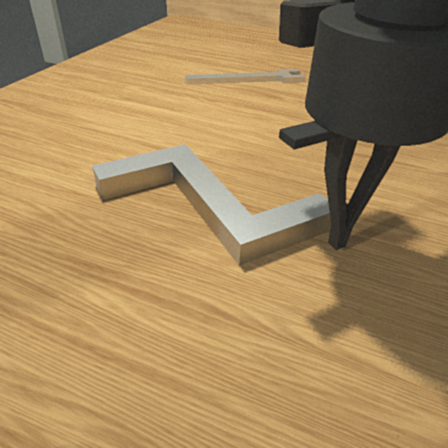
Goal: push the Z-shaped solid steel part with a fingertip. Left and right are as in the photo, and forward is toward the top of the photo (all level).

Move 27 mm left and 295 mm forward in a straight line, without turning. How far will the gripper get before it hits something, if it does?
About 15 mm
